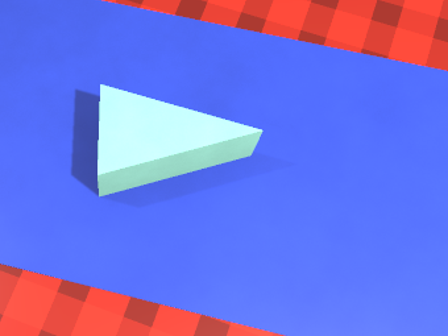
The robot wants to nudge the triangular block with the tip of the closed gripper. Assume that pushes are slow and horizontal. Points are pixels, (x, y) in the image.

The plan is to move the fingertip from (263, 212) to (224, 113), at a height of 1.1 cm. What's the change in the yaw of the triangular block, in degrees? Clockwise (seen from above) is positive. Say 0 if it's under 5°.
-35
